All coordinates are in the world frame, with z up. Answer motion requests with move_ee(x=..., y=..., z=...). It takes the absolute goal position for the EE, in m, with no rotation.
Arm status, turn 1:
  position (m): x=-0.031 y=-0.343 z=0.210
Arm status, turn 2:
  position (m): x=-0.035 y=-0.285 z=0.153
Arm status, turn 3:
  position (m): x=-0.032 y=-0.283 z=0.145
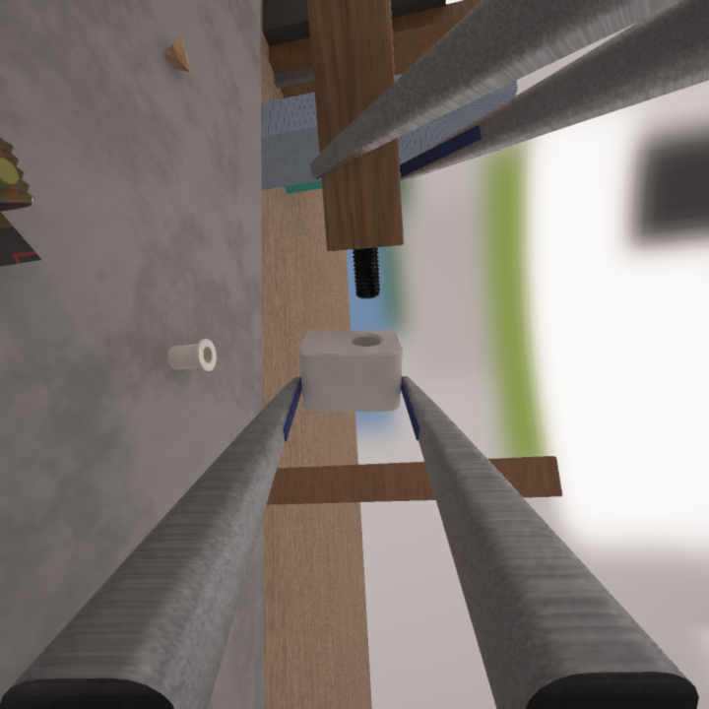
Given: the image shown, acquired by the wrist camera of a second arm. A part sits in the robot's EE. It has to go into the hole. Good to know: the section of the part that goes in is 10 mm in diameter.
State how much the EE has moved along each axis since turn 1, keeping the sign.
x=-0.001 y=0.060 z=-0.065
